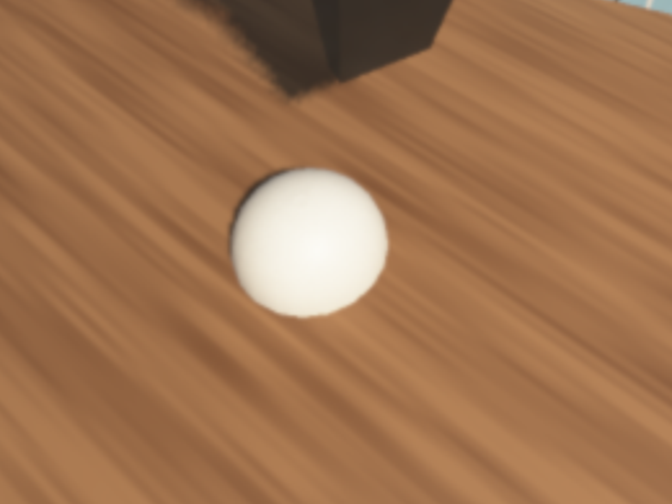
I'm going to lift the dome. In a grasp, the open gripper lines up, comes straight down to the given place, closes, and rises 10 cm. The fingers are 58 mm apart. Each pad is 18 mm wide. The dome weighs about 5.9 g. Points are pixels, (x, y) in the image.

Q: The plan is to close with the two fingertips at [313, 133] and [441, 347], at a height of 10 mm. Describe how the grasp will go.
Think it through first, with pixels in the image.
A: Way in: clear.
The fingers overlap it by 6 mm from their tips.
They meet a corner or a slope.
That's too steep for friction to hold.
Answer: It slips out of the fingers as they lift.
